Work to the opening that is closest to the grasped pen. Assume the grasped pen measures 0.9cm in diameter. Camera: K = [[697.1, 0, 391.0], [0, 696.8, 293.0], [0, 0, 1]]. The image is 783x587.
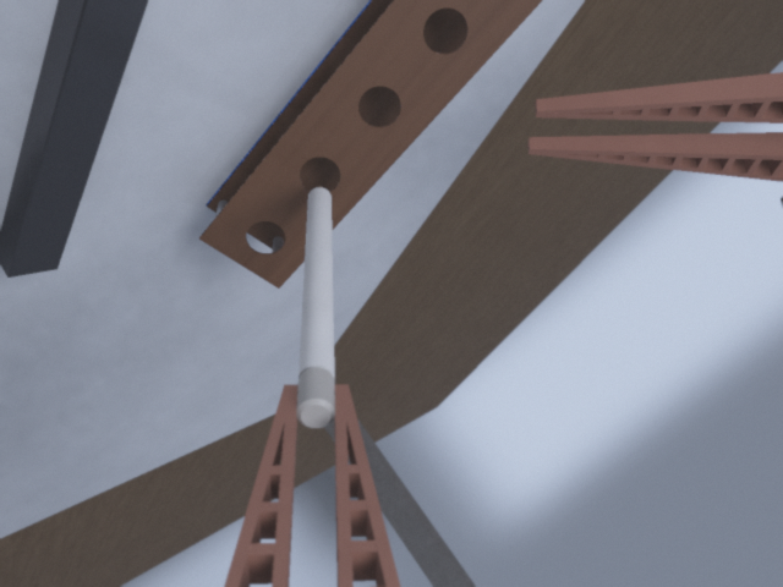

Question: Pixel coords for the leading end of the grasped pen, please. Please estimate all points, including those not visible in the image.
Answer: (319, 186)
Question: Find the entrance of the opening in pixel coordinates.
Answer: (320, 176)
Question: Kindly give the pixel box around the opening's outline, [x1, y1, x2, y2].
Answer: [299, 156, 340, 194]
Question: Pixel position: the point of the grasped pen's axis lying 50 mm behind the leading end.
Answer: (318, 244)
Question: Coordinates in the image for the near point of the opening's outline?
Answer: (319, 156)
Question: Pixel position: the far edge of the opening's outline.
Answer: (321, 194)
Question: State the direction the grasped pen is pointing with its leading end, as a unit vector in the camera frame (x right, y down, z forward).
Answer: [-0.08, -0.52, 0.85]
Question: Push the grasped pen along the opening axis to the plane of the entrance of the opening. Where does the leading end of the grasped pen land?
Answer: (319, 179)
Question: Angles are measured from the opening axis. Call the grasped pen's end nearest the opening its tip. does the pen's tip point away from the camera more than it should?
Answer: yes
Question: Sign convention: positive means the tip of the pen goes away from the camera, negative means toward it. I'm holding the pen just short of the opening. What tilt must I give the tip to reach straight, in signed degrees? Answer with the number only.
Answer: -3.1
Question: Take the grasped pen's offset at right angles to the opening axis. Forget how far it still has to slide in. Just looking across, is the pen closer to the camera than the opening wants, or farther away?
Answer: farther away
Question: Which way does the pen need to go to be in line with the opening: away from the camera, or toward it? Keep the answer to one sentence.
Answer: It needs to go toward the camera.
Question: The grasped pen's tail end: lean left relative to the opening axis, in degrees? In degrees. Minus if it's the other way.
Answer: +1.5
